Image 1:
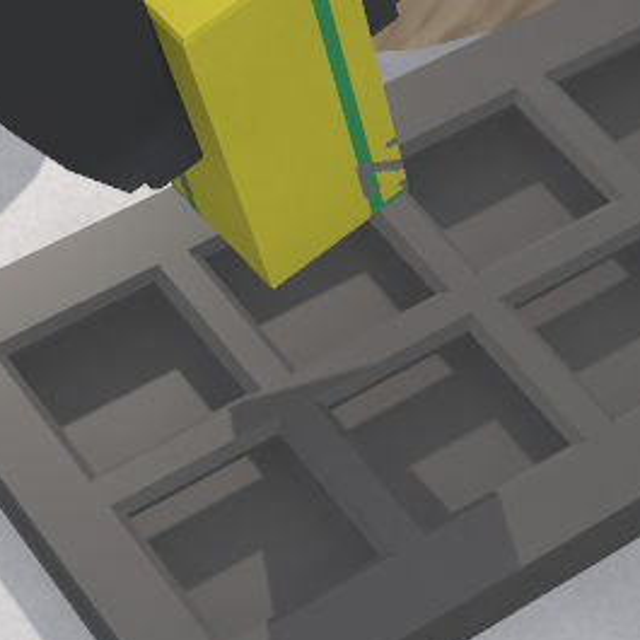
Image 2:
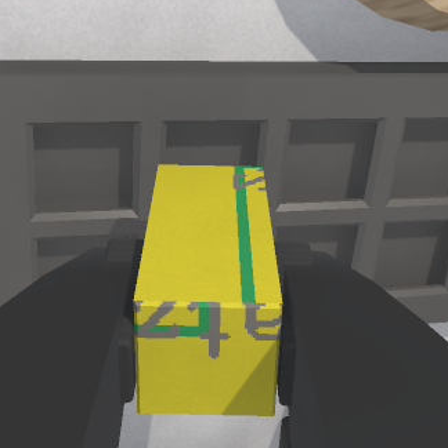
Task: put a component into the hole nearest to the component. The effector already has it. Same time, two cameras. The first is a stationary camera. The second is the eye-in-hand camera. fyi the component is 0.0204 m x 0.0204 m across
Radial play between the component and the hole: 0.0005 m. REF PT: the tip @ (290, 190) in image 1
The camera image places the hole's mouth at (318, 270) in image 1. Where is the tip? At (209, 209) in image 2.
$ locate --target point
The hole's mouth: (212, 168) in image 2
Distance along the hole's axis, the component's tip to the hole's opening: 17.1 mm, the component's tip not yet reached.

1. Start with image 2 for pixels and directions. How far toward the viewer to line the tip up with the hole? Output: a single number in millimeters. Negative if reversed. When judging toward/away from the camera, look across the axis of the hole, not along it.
-1.4
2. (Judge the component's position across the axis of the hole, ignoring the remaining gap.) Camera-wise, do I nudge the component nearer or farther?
farther
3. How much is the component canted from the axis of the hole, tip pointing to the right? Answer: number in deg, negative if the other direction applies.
10
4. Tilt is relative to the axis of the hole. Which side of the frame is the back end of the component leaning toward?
Left
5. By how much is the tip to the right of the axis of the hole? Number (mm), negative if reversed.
-3.6
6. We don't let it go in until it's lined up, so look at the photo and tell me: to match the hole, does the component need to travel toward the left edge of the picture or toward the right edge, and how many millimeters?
Toward the right edge, 3.6 mm
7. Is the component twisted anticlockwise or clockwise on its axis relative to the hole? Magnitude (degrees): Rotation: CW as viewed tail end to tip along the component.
3 degrees anticlockwise
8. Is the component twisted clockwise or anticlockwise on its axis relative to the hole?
anticlockwise
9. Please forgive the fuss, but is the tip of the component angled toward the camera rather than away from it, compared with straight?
No
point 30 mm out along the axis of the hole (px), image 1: (316, 99)
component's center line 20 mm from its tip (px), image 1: (254, 81)
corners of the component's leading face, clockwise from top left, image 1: (180, 189), (306, 99), (403, 191), (274, 286)
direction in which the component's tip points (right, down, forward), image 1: [0.12, 0.44, 0.89]
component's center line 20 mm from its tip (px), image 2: (208, 267)
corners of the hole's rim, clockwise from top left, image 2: (167, 126), (262, 125), (253, 207), (163, 211)
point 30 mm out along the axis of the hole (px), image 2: (243, 245)
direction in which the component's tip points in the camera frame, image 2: [0.01, -0.38, 0.93]
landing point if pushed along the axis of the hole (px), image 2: (195, 169)
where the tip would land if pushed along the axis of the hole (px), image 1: (293, 283)
